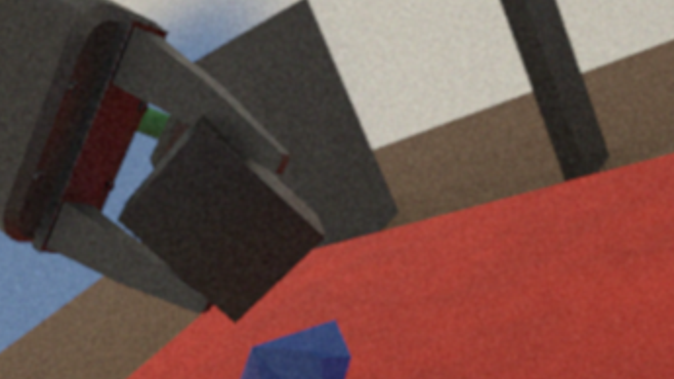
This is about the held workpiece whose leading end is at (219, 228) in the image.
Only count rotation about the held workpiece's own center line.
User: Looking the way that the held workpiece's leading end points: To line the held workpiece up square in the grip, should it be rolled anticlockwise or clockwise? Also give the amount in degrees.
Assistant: clockwise, 17°
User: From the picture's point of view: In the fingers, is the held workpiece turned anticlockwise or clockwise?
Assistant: clockwise
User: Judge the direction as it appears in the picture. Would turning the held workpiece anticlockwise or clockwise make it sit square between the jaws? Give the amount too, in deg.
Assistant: anticlockwise, 17°
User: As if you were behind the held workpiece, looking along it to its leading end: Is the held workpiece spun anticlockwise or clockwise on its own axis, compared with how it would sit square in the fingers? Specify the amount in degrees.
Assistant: anticlockwise, 17°
